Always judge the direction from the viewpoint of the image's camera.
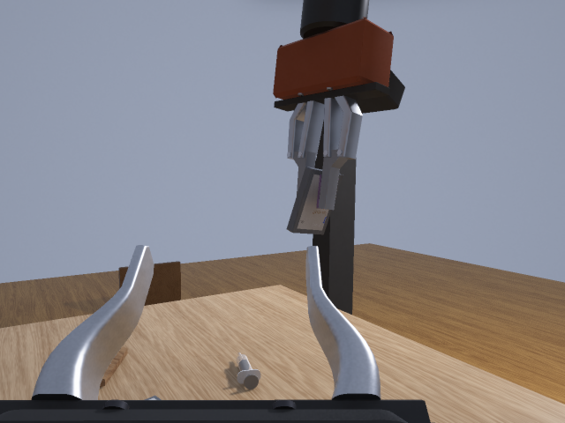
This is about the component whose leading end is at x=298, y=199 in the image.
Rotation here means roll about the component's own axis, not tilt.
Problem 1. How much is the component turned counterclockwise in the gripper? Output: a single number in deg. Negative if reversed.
-16
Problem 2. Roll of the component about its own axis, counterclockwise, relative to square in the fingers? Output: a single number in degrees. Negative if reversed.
-16
